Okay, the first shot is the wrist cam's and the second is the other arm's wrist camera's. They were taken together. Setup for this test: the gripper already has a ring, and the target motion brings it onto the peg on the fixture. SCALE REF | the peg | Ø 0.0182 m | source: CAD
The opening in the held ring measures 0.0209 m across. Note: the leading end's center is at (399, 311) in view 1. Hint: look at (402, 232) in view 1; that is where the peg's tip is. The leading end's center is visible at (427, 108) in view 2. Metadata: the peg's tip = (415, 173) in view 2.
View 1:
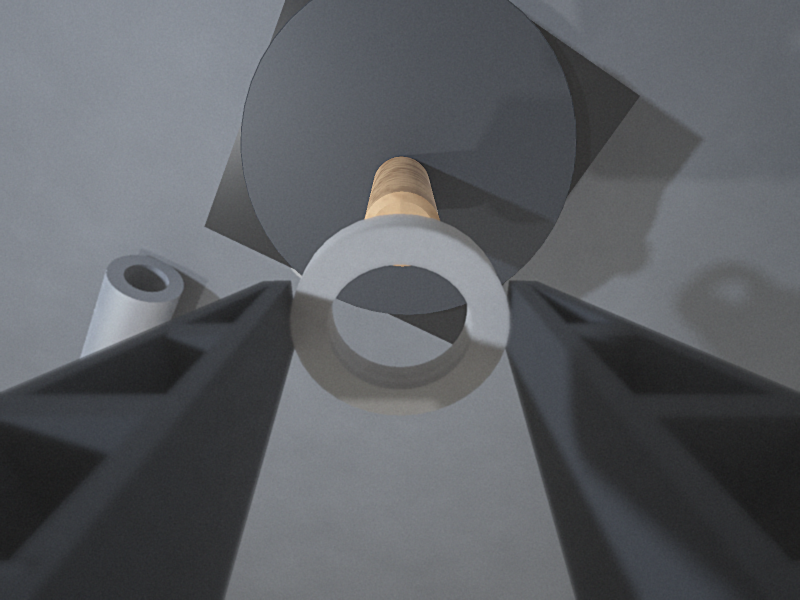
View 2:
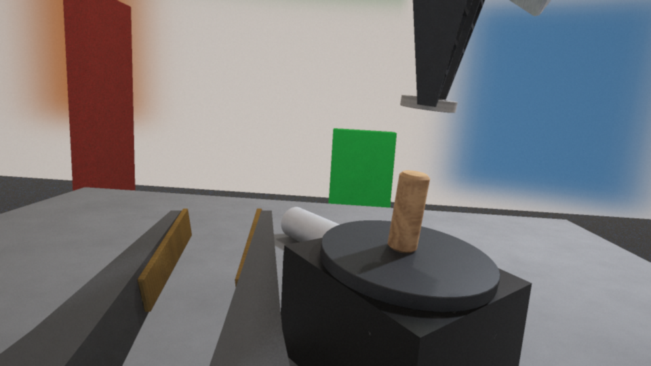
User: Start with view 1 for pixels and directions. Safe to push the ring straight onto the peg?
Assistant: Yes. It's lined up and straight, so slide it straight on.
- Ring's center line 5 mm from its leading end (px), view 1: (399, 328)
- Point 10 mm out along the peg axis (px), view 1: (402, 248)
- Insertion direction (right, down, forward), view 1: [0.00, -0.46, 0.89]
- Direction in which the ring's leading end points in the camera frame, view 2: [-0.12, 0.96, 0.25]
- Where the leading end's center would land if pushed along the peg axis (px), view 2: (415, 173)
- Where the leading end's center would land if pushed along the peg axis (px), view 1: (399, 231)
